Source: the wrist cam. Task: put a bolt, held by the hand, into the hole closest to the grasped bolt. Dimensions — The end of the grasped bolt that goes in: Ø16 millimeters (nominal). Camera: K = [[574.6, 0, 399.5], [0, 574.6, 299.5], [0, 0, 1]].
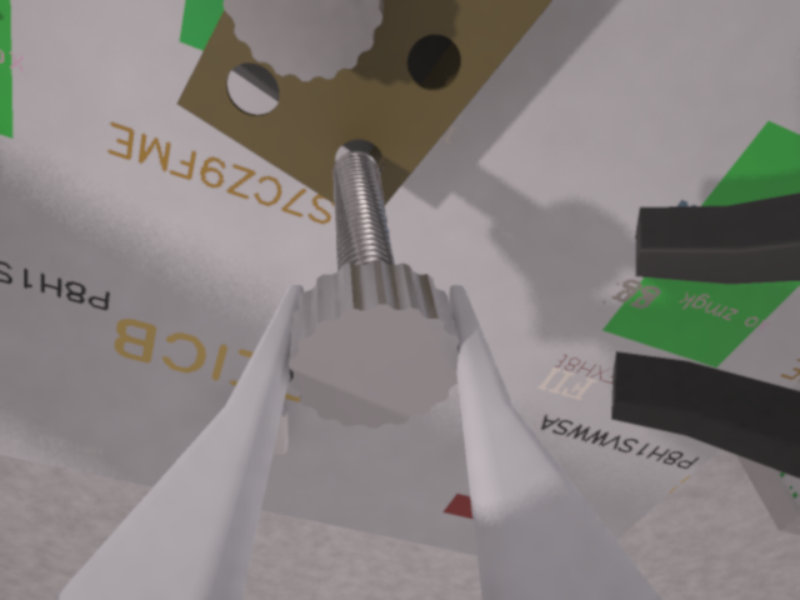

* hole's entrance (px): (359, 162)
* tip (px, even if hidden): (355, 171)
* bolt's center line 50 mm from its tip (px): (364, 254)
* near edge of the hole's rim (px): (362, 139)
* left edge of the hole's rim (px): (335, 158)
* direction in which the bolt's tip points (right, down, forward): [-0.11, -0.63, 0.77]
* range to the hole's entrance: 20.9 cm
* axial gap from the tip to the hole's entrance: 6.4 mm
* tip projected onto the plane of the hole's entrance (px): (357, 163)

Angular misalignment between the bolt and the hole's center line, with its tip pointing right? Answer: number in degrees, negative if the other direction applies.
-7

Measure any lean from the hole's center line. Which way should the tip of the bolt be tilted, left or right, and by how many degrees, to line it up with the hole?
Right, 7 degrees

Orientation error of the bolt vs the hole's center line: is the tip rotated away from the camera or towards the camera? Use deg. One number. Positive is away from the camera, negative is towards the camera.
-1
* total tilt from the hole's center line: 7°
